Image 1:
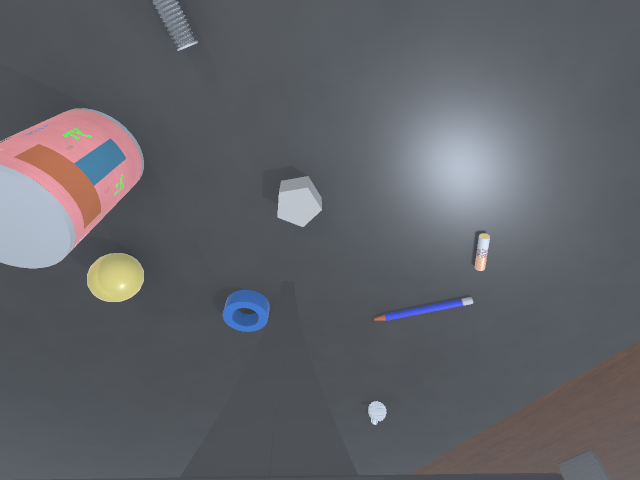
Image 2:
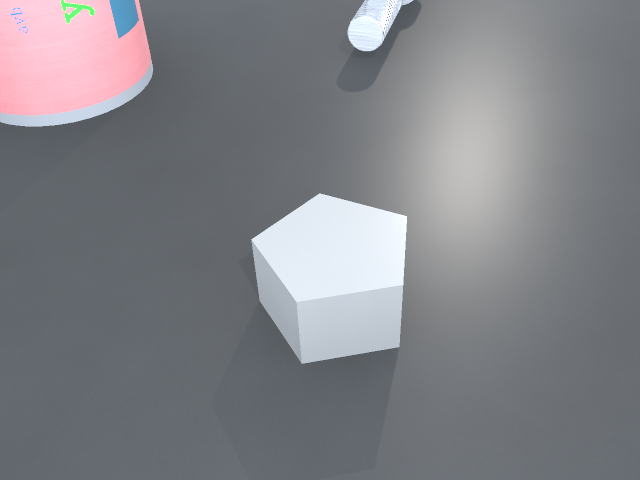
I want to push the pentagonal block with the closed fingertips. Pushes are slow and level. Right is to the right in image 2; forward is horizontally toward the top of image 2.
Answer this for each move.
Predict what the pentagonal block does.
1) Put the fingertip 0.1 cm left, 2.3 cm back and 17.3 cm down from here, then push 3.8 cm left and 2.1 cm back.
It slides along with almost no turn.
